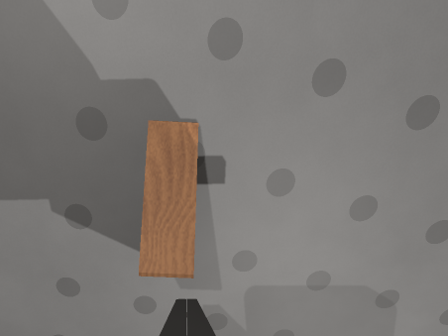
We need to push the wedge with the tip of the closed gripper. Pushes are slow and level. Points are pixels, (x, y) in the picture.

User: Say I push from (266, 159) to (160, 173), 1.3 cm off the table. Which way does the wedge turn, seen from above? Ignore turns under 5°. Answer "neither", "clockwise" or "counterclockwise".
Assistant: counterclockwise
